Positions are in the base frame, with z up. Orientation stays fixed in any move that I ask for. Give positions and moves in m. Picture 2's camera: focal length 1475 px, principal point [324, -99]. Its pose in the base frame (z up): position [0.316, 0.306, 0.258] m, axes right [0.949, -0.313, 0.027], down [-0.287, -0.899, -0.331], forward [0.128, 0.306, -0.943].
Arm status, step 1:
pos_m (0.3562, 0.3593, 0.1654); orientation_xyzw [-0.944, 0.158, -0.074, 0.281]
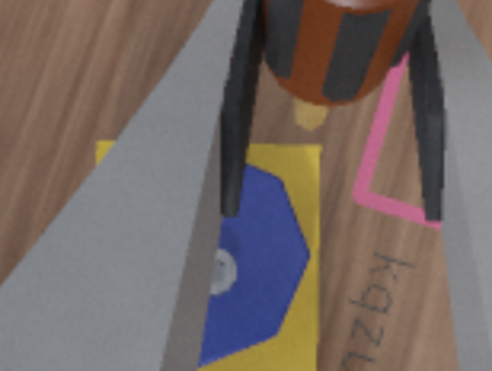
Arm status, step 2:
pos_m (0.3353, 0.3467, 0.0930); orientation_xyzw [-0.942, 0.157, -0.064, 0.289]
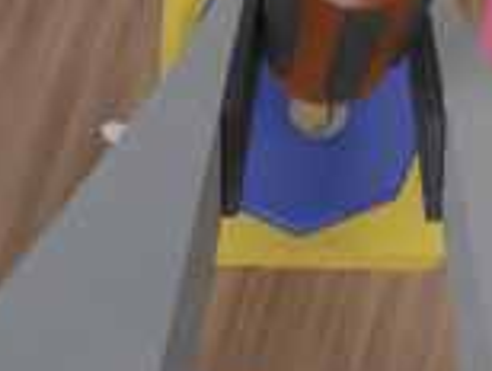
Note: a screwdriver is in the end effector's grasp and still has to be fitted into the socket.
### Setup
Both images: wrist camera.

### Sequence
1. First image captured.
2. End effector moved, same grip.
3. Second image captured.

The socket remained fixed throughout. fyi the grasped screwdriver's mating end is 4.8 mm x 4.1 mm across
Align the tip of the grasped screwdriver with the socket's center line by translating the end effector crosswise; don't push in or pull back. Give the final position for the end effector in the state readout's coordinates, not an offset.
(0.3373, 0.3481, 0.0930)
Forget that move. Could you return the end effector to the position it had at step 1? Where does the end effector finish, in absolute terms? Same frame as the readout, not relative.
(0.3562, 0.3593, 0.1654)
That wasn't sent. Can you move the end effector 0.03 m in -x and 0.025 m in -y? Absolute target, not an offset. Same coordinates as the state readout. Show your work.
Now at (0.3353, 0.3467, 0.0930)
Move by (-0.0300, -0.0250, 0.0000)
x: 0.3353 - 0.0300 = 0.3053
y: 0.3467 - 0.0250 = 0.3217
z: 0.0930 + 0.0000 = 0.0930
=> (0.3053, 0.3217, 0.0930)
